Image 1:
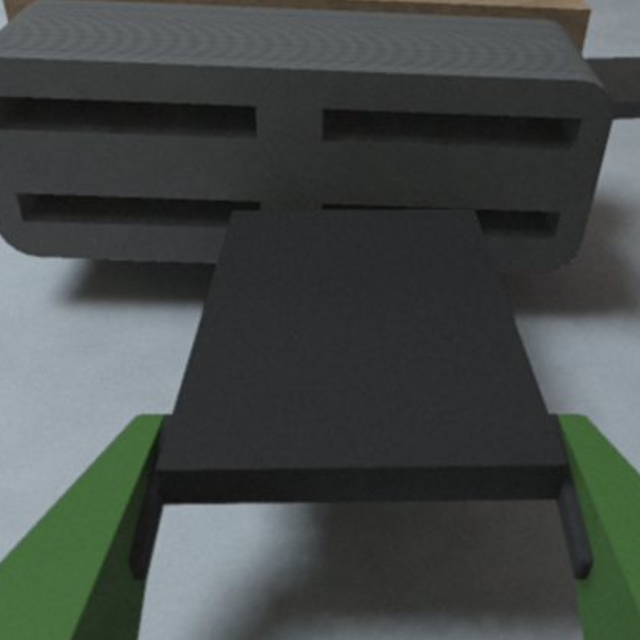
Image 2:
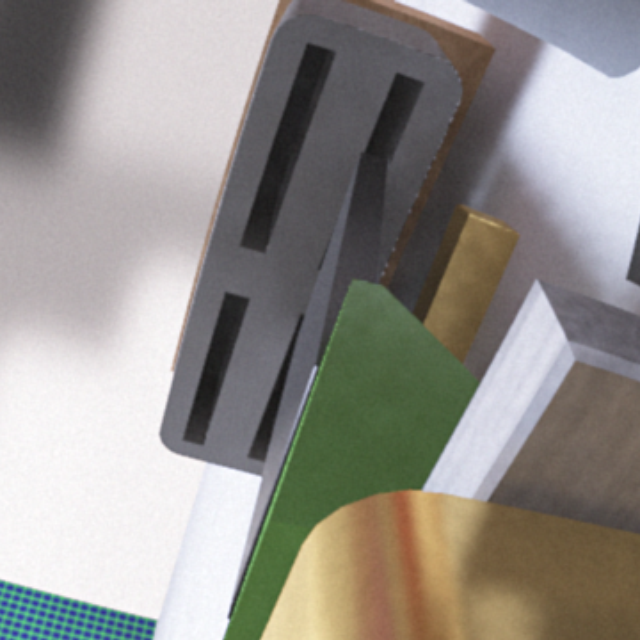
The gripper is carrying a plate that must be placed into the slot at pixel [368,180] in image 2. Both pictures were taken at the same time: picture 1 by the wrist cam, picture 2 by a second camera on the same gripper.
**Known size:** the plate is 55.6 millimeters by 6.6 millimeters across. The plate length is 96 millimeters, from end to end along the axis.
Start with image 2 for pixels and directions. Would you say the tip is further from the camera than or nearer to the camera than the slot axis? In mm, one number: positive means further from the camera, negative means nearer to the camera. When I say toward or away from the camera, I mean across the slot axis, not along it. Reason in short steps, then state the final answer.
Image 2: tip at (339,254), slot at (368,180)
Image 1: tip at (353,223), slot at (440,221)
Let g be the gap along the axis, d the offset away from image 2's camera, and s the offset to the right in image 2
s ≈ -7.7 mm
In image 2 it looks 18.3 mm out along the axis: 0.35 g + 0.93 d + 0.06 s = 18.3
In image 1 it looks -3.8 mm out along the axis: 0.45 g + 0.1 d + 0.89 s = -3.8
Solving: g = 2.5 mm, d = 19.2 mm
So: +19.2
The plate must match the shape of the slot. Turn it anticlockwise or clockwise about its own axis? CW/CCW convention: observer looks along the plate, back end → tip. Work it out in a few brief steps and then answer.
Across its tip, its midline runs from (327,250) to (352,258)
Matched to the slot, that would run from (327,249) to (351,258)
So it's rolled about 2° anticlockwise
So: clockwise
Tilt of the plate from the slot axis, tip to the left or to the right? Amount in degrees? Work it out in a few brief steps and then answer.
Tip at (339,254)
50 mm back along its center line: (317,357)
If it were straight, that would be at (338,366)
The difference has a component of 20.1 px to the left
At about 5.1 px/mm, that's 20.1 / 5.1 = 3.9 mm
Its back end leans asin(3.9 / 50) = 4° that way, so its tip points to the right
So: right, 4°
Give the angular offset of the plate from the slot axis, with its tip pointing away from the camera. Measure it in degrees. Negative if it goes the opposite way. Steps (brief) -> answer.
Tip at (339,254)
50 mm back along its center line: (317,357)
If it were straight, that would be at (338,366)
The difference has a component of 8.5 px nearer to the camera
At about 4.18 px/mm, that's 8.5 / 4.18 = 2.0 mm
Its back end leans asin(2.0 / 50) = 2° that way, so its tip points further from the camera
So: +2
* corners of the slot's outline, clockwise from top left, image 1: (321,203), (561,211), (554,239), (321,231)
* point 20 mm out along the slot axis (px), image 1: (447,264)
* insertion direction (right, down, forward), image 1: [-0.01, -0.69, 0.73]
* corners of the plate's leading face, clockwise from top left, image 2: (361,151), (387,160), (320,345), (297,338)
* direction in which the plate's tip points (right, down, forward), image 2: [0.13, -0.68, 0.72]
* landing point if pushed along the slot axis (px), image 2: (339,249)
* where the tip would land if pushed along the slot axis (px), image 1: (353,218)
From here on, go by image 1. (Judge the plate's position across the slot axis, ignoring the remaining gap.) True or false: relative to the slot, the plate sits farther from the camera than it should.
False
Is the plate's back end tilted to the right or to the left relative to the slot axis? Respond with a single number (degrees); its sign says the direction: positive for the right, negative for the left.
+1
